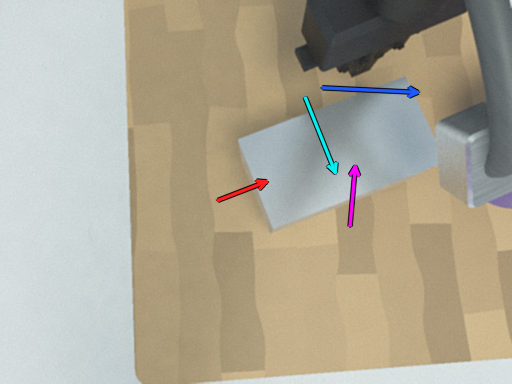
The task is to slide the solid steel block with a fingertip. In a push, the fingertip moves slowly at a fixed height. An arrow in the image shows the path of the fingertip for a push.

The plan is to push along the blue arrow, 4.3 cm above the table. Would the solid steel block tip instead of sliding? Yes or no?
No
